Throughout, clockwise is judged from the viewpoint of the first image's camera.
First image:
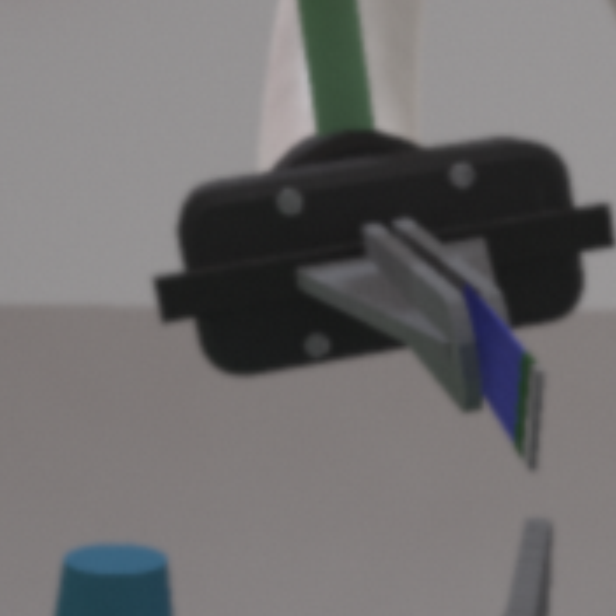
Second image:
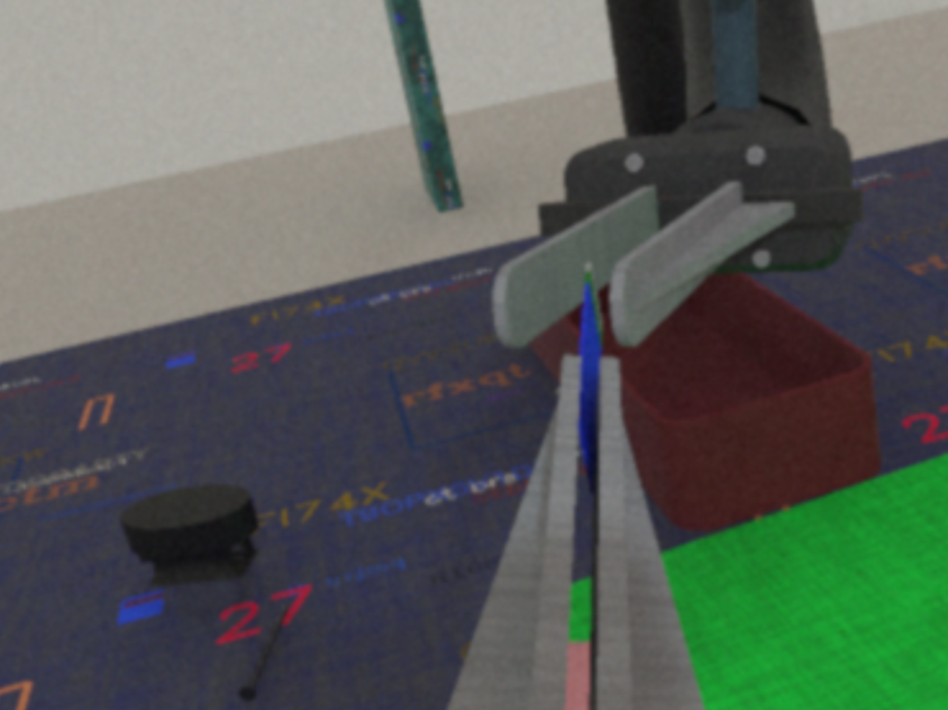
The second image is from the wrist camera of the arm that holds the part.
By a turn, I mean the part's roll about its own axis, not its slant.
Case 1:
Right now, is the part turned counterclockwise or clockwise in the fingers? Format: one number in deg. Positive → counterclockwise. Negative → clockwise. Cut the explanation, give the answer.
-13
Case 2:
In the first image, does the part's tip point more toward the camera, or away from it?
toward
